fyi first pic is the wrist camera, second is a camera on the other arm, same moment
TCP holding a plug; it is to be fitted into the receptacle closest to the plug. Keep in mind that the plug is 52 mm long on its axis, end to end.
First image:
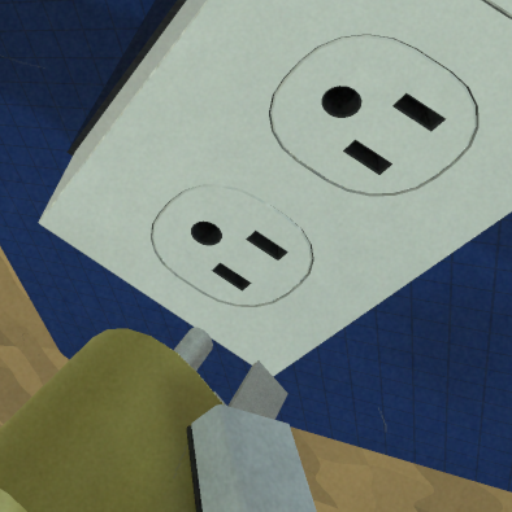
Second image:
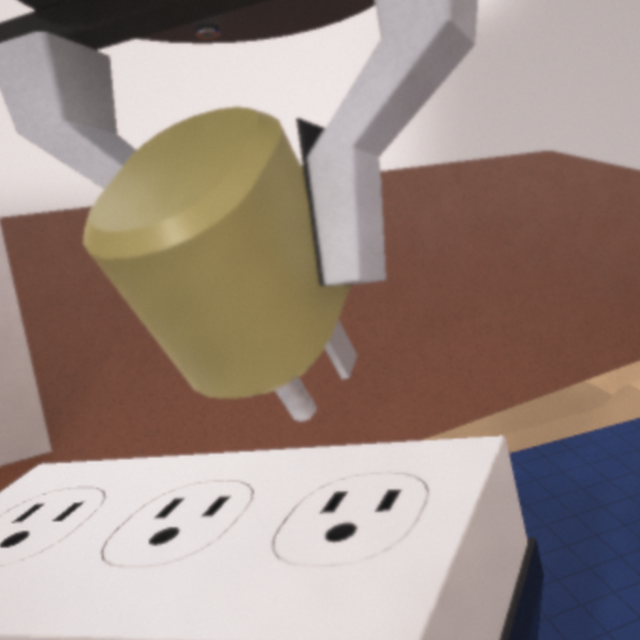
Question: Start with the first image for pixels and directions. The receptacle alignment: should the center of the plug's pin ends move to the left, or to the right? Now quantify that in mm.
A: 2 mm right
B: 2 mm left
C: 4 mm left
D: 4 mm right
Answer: B

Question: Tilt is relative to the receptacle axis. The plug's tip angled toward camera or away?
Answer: away

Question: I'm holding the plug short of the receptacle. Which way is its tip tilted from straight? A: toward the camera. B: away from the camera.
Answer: B

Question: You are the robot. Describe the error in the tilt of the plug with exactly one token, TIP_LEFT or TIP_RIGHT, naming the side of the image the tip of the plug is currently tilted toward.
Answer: TIP_RIGHT

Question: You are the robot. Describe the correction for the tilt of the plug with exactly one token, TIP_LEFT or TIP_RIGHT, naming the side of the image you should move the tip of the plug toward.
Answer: TIP_LEFT
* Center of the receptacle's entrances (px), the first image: (228,248)
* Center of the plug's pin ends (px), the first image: (226,367)
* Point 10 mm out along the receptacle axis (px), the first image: (225,284)
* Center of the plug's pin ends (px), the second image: (314,389)
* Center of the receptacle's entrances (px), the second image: (352,515)
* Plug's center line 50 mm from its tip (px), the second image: (181,172)
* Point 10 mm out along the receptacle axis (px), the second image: (339,473)
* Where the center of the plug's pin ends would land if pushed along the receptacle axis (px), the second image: (351,511)
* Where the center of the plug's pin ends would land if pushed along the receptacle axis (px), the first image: (236,250)
